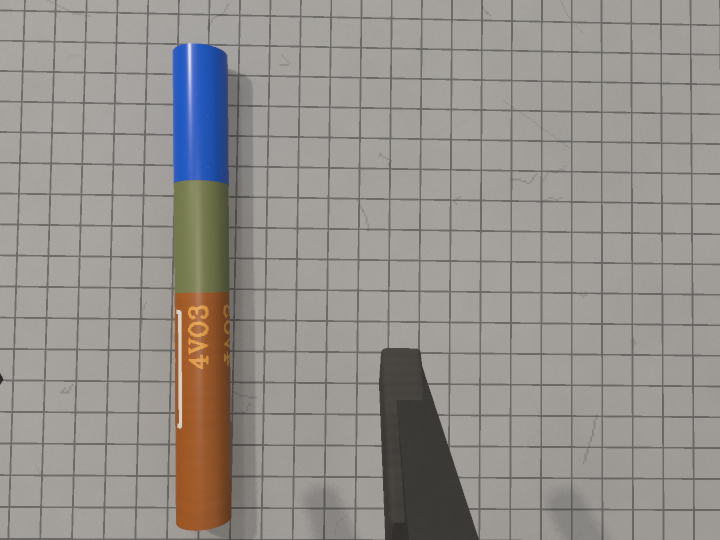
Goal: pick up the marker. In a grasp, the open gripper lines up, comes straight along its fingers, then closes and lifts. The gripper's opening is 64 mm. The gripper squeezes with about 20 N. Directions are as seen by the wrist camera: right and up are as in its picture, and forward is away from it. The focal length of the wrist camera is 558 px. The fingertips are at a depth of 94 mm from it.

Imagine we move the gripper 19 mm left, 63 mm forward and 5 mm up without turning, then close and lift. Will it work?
No
